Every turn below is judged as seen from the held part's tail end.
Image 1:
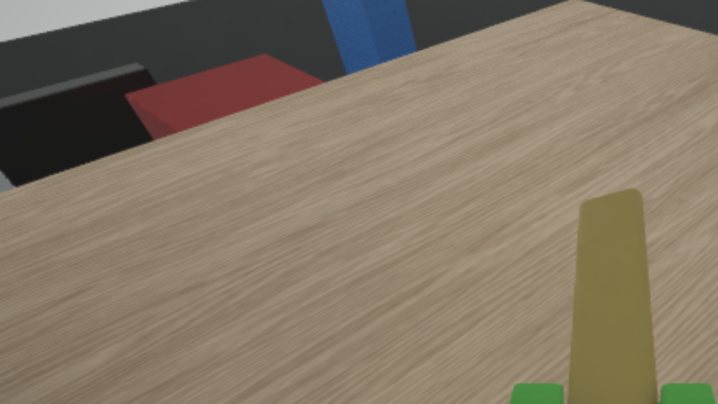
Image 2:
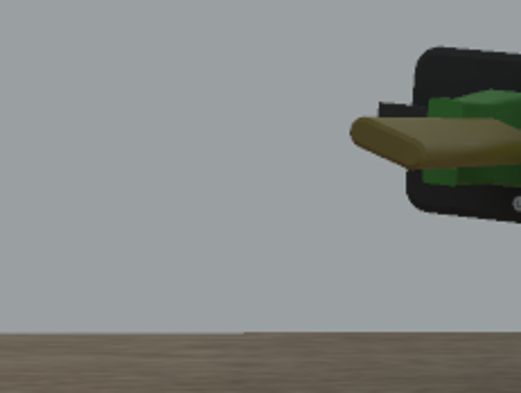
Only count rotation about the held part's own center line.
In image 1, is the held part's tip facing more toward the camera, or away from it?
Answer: away
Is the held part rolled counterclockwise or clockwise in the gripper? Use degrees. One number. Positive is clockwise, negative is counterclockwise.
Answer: -17
